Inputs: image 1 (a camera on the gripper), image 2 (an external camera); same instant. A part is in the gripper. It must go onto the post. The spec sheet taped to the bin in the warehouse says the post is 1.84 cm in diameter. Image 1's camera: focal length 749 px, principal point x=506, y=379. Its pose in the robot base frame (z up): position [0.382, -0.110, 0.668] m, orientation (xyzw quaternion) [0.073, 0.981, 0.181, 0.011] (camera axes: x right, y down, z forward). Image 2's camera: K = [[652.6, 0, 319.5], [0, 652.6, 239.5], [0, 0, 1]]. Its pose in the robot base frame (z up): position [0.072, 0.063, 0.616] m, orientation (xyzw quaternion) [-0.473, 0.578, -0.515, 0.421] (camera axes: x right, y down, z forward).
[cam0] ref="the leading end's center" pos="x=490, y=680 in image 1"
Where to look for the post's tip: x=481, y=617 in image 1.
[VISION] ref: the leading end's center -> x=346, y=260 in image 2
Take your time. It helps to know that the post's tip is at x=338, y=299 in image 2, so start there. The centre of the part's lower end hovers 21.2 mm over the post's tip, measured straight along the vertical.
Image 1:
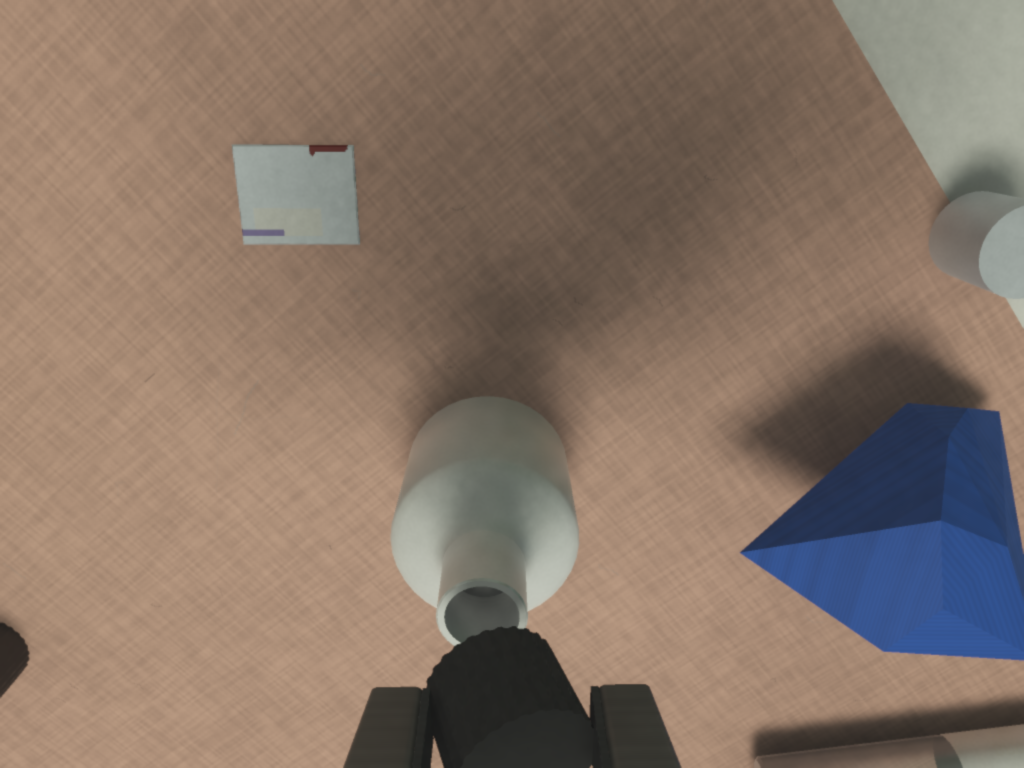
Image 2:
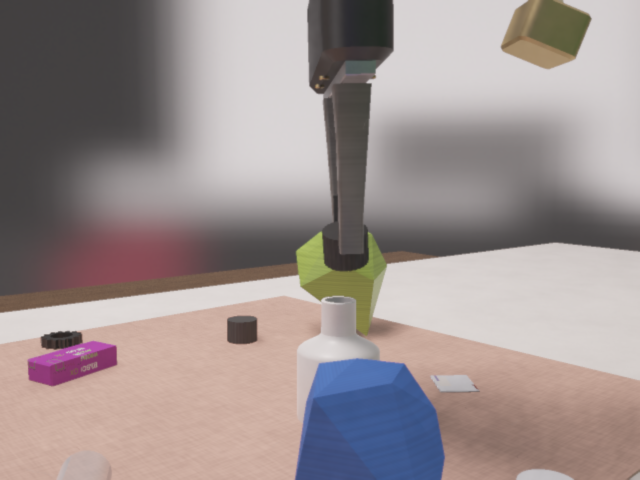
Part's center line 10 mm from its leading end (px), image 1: x=510, y=727
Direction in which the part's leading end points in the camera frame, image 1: [-0.34, -0.41, 0.85]
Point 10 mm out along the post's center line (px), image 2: x=338, y=281
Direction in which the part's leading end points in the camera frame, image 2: [0.07, 0.89, 0.45]
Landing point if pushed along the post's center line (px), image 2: x=346, y=300
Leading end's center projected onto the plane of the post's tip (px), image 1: x=491, y=602

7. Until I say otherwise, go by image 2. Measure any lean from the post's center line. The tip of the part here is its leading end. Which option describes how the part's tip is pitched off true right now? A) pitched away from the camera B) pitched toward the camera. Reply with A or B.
A

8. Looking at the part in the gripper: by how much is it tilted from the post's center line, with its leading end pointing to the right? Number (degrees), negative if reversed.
3

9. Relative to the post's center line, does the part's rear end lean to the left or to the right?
Left

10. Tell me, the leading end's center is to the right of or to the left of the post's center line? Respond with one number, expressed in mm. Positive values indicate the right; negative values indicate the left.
4

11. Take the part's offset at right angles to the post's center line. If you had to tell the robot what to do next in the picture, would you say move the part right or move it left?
I'd say move it left.

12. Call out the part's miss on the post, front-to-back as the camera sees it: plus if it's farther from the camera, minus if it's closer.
-2 mm

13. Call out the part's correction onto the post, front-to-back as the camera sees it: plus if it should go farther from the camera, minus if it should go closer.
+2 mm

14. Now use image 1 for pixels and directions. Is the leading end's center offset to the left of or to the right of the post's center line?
Right

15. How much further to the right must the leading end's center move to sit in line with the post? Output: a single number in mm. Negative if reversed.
-2
